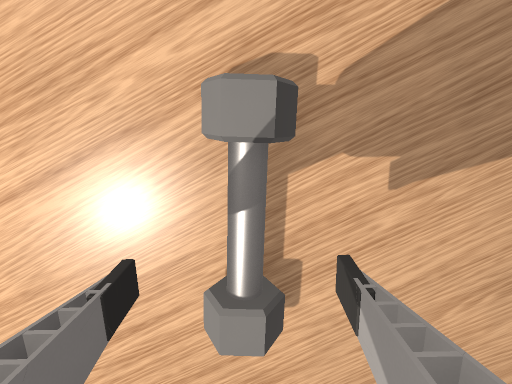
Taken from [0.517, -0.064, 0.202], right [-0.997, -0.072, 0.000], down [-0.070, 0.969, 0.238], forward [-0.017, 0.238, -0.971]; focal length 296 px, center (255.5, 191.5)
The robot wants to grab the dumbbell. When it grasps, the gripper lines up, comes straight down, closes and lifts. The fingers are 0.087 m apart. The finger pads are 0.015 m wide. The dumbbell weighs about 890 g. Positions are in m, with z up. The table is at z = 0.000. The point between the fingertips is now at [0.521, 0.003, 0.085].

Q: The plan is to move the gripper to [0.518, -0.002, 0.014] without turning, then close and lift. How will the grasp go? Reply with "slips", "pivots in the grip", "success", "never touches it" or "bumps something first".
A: success

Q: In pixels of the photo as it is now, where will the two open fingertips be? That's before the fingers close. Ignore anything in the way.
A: [182, 216] and [312, 213]

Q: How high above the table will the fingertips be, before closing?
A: 0.014 m

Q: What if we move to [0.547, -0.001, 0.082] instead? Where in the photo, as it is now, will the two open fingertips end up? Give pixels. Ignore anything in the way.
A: [80, 262] and [275, 259]

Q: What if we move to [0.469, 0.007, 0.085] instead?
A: [253, 292] and [449, 288]
